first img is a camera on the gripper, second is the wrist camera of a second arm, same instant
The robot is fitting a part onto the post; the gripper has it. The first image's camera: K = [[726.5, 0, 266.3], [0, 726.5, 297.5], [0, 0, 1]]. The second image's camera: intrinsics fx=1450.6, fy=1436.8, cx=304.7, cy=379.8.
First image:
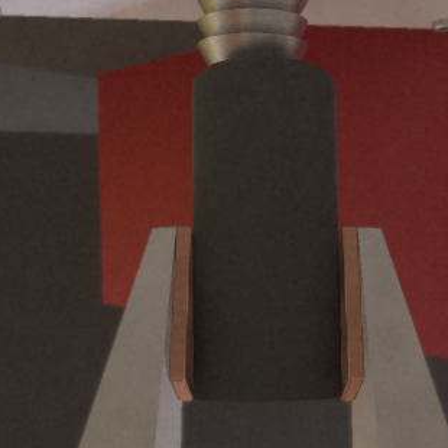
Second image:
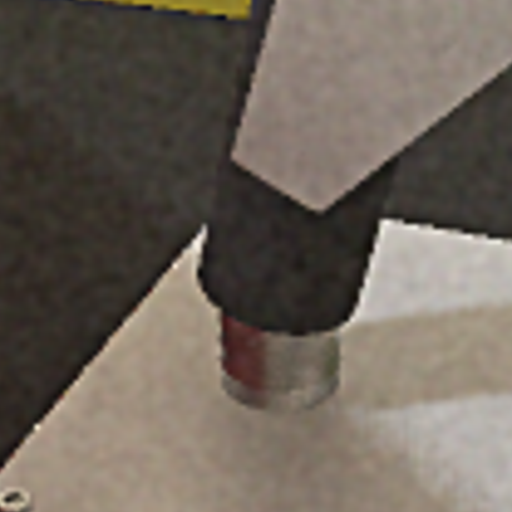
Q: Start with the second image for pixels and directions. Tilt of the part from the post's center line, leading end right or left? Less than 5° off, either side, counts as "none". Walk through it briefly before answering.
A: Leading end at (277, 286)
10 mm back along its center line: (293, 222)
If it were straight, that would be at (277, 219)
The difference has a component of 15.4 px right
At about 8.0 px/mm, that's 15.4 / 8.0 = 1.9 mm
Its tail end leans asin(1.9 / 10) = 11° that way, so its leading end points left
So: left

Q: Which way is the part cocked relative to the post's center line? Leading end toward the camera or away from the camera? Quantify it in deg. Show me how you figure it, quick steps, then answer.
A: Leading end at (277, 286)
10 mm back along its center line: (293, 222)
If it were straight, that would be at (277, 219)
The difference has a component of 2.3 px toward the camera
At about 3.88 px/mm, that's 2.3 / 3.88 = 0.6 mm
Its tail end leans asin(0.6 / 10) = 3° that way, so its leading end points away from the camera
So: 3° away

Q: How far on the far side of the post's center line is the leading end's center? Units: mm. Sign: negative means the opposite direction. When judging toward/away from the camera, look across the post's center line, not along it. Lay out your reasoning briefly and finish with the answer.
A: The second image: leading end at (277, 286), post at (280, 297)
The first image: leading end at (263, 86), post at (252, 67)
Let g be the gap along the axis, d the offset away from the second image's camera, and s the offset to the right in the second image
s ≈ -0.4 mm
In the second image it looks 1.4 mm out along the axis: 0.85 g + 0.53 d = 1.4
In the first image it looks 1.6 mm across the axis (right is positive): -0.97 d - 0.25 s = 1.6
Solving: g = 2.6 mm, d = -1.5 mm
So: -1.5
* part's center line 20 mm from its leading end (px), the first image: (265, 218)
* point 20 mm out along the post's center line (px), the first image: (253, 203)
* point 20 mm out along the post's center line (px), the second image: (280, 161)
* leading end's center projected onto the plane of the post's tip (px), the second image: (277, 304)
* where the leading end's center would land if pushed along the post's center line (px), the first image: (263, 67)

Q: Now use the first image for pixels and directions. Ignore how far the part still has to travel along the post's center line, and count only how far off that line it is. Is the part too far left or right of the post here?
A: right

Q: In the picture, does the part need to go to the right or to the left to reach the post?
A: It needs to go to the left.
